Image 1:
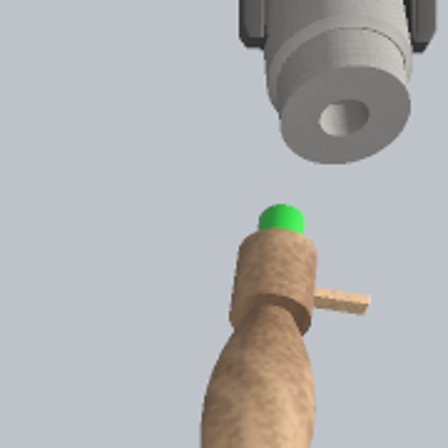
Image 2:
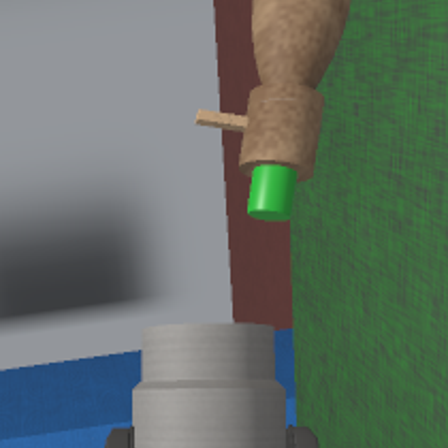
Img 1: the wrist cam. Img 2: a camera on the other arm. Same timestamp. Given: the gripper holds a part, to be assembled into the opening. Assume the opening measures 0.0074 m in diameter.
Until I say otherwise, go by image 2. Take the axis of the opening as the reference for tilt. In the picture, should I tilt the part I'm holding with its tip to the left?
No
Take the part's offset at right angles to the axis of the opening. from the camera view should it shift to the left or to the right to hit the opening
to the left
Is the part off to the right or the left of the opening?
It's off to the right.
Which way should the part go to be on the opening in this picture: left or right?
left
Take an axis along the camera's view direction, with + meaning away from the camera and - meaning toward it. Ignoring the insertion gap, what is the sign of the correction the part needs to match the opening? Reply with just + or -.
-
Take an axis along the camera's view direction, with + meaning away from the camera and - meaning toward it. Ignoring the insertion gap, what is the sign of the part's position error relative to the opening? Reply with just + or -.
+
